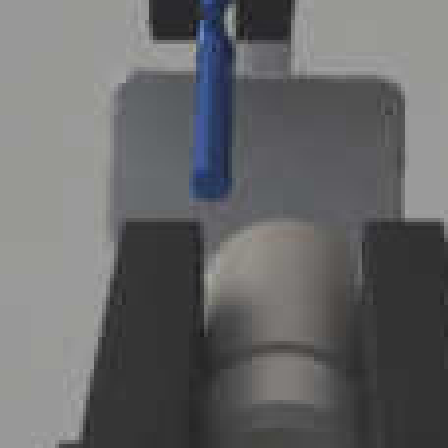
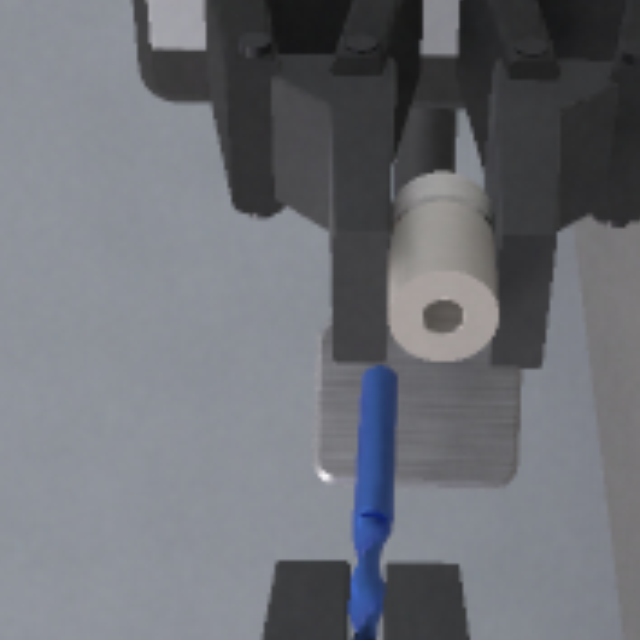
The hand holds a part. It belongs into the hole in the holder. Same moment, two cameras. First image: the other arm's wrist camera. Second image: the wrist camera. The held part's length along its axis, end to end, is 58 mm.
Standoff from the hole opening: 0.0181 m
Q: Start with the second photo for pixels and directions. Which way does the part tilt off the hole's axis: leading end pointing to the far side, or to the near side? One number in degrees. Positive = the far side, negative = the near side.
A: 2.7
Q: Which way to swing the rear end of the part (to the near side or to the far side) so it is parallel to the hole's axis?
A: Far side
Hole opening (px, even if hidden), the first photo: (285, 277)
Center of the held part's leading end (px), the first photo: (210, 188)
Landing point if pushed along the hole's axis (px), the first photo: (201, 310)
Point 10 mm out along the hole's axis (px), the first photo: (286, 207)
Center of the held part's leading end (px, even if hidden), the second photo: (380, 378)
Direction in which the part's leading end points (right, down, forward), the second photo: [0.05, -0.71, 0.71]
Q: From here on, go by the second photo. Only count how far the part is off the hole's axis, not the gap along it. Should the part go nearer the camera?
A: No
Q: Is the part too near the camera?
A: Yes
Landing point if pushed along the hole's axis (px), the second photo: (381, 287)
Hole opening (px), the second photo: (443, 317)
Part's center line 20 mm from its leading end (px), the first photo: (215, 78)
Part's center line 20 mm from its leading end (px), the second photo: (374, 487)
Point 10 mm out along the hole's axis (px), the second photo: (444, 366)
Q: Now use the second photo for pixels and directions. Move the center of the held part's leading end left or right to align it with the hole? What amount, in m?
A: 0.0077 m right
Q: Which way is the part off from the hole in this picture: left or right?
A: left
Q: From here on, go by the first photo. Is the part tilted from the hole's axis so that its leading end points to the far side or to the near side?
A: Near side
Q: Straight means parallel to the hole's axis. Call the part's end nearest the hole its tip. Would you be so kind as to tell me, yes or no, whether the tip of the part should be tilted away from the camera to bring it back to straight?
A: Yes
